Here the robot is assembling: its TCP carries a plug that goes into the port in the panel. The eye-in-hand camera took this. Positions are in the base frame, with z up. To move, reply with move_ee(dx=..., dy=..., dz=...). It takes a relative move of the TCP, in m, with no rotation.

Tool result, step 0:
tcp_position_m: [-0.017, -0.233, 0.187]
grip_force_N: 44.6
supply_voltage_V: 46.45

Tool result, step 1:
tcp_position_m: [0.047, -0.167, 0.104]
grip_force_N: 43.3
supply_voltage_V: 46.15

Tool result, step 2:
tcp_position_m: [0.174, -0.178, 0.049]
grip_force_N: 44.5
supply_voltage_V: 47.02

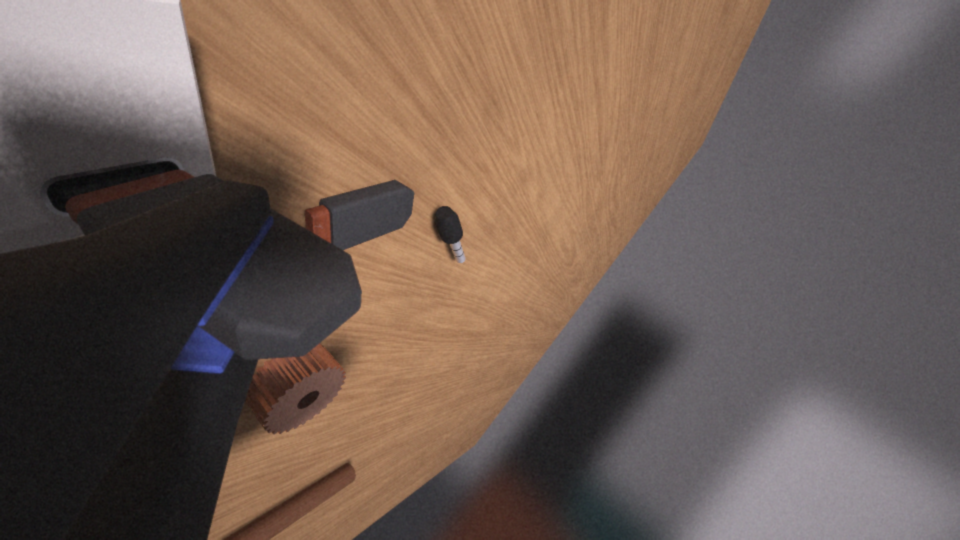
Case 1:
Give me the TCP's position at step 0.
[-0.017, -0.233, 0.187]
